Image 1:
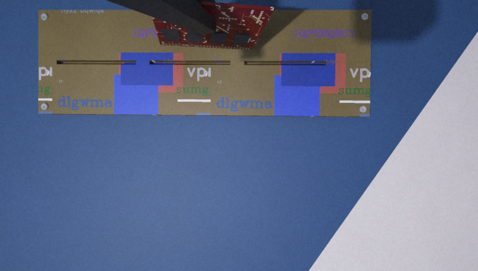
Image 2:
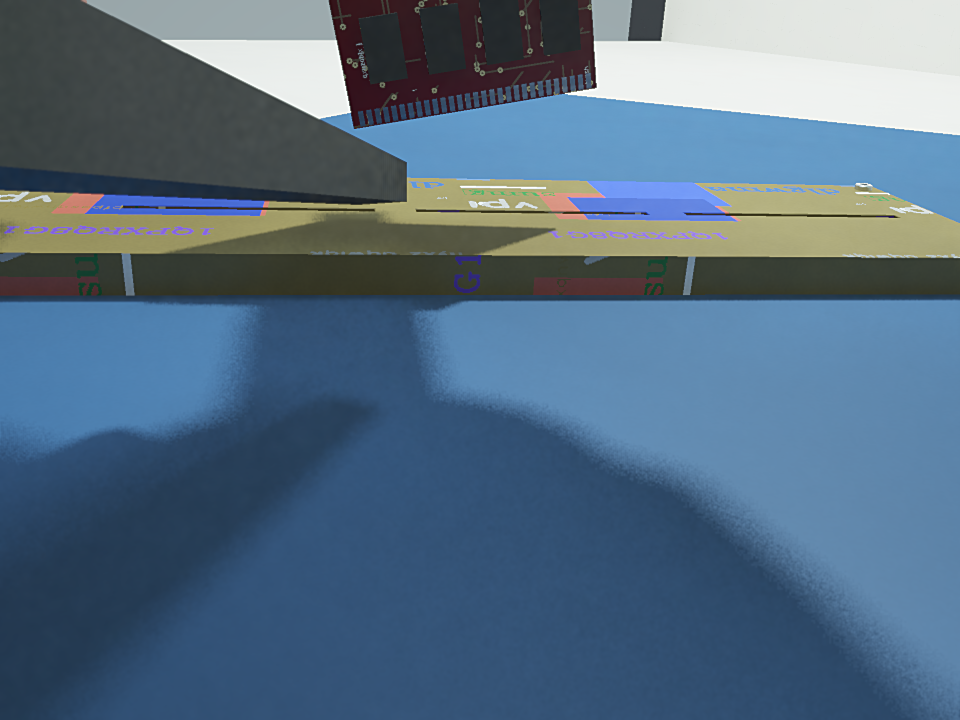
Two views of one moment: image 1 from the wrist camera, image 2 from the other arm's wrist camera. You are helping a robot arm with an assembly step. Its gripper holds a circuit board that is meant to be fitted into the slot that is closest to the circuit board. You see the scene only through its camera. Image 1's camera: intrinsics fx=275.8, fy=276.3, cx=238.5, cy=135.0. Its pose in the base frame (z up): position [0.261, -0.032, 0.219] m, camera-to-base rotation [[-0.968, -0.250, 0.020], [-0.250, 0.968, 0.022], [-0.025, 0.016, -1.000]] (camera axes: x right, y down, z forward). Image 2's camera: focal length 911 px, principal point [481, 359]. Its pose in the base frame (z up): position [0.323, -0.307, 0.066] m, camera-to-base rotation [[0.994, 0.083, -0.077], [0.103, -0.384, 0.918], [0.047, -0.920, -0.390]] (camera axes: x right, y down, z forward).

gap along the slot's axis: 26.6 mm
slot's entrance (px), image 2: [533, 211]
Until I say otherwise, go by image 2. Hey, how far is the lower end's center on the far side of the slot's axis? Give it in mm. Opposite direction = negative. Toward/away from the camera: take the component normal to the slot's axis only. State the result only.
-7.0
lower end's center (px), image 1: [207, 46]
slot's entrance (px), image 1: [189, 62]
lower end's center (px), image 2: [476, 108]
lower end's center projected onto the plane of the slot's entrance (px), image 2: [471, 214]
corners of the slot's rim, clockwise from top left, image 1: [149, 60], [230, 60], [230, 64], [149, 64]
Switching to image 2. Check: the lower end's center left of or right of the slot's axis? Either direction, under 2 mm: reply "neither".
left
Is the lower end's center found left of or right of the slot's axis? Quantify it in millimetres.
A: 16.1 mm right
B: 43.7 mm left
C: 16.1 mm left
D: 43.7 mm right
C
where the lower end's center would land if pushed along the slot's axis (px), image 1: [212, 57]
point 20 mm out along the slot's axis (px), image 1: [184, 55]
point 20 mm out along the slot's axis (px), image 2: [539, 134]
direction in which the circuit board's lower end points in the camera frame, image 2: [0.13, 0.86, 0.49]
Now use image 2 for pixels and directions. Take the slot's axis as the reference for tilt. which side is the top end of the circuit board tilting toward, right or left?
left
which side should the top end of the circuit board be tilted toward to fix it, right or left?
right
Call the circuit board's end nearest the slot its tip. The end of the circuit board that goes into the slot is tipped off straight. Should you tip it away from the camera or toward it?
toward
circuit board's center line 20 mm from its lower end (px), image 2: [465, 22]
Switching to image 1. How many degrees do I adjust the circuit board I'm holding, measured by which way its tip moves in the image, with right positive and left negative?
10.8°
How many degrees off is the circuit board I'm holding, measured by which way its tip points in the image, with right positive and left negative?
-10.8°
